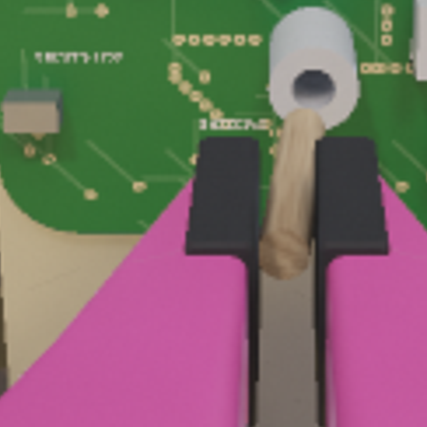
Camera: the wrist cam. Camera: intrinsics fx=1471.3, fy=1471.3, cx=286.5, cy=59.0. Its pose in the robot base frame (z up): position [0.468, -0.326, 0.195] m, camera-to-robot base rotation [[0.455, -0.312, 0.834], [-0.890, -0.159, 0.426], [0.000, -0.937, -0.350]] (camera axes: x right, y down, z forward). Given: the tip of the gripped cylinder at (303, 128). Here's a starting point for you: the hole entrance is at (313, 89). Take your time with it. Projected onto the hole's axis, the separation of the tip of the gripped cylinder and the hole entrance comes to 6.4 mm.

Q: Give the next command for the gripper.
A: Tilt the gripped cylinder's rear end 3 deg to the right and 5 deg further from the camera, pivoting on its tip. Move the gripped cylinder 1.5 mm to the right and 2.7 mm nearer to the camera. Then slide it straight in.
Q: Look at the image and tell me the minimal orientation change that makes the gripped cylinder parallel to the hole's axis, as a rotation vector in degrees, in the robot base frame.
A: [2, -5, 3]
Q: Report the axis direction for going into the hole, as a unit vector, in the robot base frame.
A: [0.89, 0.46, 0.00]
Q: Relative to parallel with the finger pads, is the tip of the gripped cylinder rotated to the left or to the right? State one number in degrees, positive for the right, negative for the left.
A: 3
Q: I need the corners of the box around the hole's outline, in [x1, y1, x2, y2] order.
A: [292, 69, 335, 109]
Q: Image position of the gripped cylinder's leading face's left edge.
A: (282, 128)
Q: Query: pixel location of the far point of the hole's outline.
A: (314, 109)
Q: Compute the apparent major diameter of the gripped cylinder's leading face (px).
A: 43 px
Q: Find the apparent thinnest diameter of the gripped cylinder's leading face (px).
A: 40 px
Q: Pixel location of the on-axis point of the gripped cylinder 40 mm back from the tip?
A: (283, 251)
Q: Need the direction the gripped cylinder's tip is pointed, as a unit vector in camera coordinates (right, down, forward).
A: [0.06, -0.26, 0.96]
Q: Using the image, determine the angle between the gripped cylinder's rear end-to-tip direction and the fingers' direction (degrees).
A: 6 deg
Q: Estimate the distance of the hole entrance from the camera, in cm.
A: 19.0 cm
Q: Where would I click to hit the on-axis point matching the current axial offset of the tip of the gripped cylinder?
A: (314, 108)
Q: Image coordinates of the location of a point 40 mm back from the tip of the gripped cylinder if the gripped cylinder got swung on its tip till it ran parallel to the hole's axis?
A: (307, 285)
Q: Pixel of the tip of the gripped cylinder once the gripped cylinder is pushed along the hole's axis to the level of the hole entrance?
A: (303, 109)
